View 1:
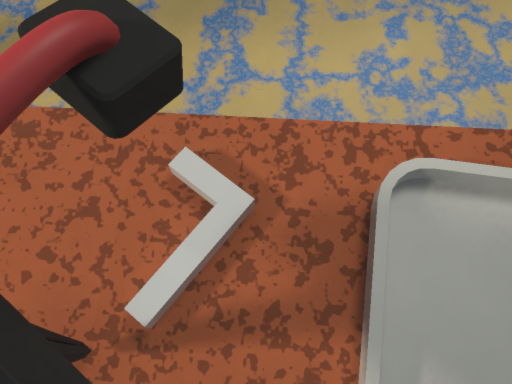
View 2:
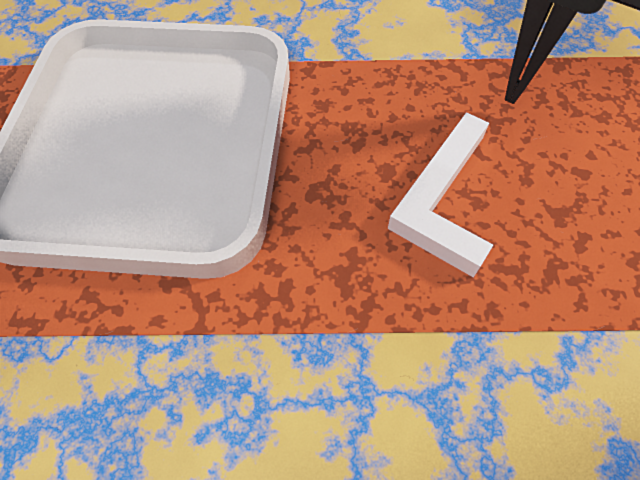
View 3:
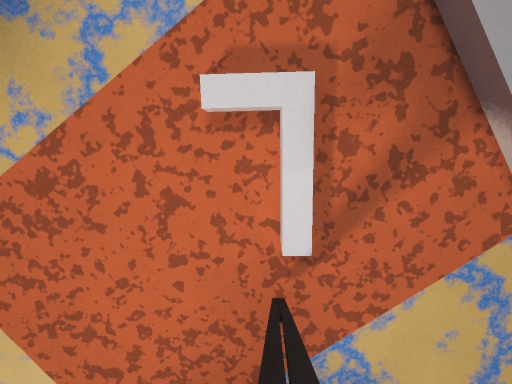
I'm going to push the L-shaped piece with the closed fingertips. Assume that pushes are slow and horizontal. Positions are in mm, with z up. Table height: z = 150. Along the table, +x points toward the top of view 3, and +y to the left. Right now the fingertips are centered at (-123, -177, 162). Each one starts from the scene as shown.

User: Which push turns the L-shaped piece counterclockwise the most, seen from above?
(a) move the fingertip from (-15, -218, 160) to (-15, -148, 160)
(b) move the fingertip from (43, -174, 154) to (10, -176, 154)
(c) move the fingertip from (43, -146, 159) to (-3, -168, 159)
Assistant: (a)
